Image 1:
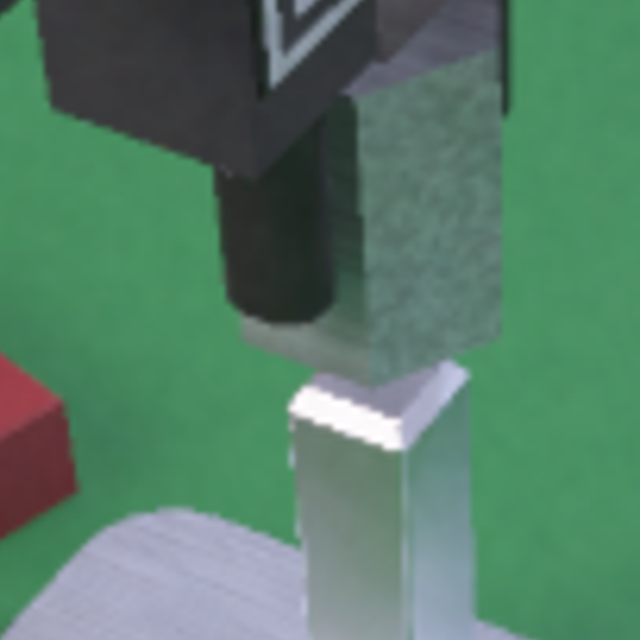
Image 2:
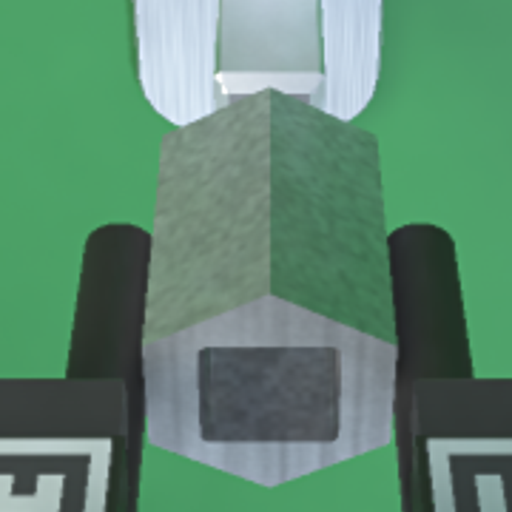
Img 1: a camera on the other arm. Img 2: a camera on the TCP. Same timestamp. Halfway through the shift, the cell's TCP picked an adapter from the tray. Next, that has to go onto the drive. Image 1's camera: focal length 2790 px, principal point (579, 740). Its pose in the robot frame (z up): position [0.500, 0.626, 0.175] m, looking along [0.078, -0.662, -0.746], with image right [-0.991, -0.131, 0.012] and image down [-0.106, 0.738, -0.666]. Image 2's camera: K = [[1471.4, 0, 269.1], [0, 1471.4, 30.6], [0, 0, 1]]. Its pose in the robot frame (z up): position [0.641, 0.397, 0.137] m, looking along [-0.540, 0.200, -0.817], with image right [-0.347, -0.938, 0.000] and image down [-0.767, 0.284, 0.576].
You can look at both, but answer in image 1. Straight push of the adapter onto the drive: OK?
Yes. It's lined up and straight, so guide it straight on.
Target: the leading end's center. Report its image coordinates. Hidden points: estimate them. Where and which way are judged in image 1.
(373, 293)
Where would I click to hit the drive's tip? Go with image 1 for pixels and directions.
(378, 375)
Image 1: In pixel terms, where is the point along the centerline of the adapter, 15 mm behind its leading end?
(366, 154)
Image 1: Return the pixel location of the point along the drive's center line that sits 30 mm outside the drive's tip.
(363, 100)
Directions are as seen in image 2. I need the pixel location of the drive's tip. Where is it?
(269, 126)
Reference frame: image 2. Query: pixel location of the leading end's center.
(269, 181)
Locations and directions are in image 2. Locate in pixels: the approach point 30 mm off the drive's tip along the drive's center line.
(269, 319)
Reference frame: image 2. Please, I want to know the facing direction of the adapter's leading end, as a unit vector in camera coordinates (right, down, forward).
[0.00, -0.58, 0.82]
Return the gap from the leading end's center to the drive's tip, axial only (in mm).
9.4 mm
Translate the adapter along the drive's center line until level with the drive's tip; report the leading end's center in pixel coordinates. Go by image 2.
(269, 126)
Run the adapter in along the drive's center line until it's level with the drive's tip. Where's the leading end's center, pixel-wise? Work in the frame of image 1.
(378, 375)
